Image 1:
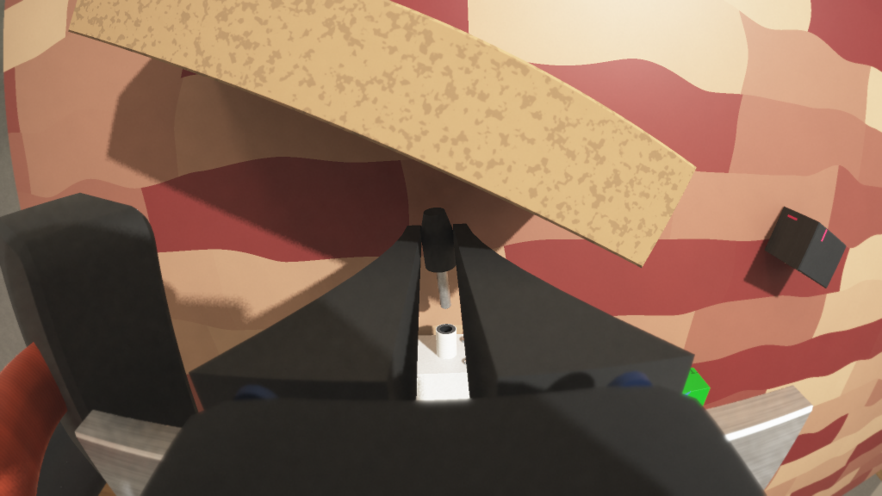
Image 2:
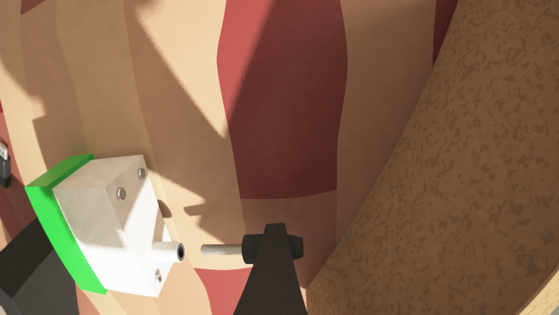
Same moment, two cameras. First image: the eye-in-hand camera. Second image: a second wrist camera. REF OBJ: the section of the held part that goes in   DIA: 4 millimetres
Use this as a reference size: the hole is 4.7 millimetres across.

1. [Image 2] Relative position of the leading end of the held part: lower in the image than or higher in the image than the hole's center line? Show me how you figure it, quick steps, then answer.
Tip at [202, 249], hole at [180, 252]
Gap along the axis ≈ 8.4 mm
Pushed straight in, it lands at [182, 248]
Its miss has a component of 3.3 px up in the image
Scale that way ≈ 2.54 px/mm
Offset = 3.3 / 2.54 = 1.3 mm
=> higher
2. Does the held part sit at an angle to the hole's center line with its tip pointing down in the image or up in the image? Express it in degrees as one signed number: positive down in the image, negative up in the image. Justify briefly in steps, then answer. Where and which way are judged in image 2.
Tip at [202, 249]
30 mm back along its center line: [279, 248]
If it were straight, that would be at [280, 247]
The difference has a component of 1.0 px down in the image
At about 2.76 px/mm, that's 1.0 / 2.76 = 0.4 mm
Its tail end leans asin(0.4 / 30) = 1° that way, so its tip points up in the image
=> -1
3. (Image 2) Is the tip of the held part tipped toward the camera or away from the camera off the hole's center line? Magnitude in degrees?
away, 8°
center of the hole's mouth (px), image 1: [446, 329]
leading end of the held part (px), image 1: [446, 306]
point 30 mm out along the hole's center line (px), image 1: [443, 254]
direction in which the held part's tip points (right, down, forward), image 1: [0.11, 0.89, 0.45]
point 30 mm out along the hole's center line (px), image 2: [257, 252]
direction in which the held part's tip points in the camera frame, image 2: [-0.98, 0.11, 0.17]
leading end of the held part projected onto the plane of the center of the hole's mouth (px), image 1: [446, 325]
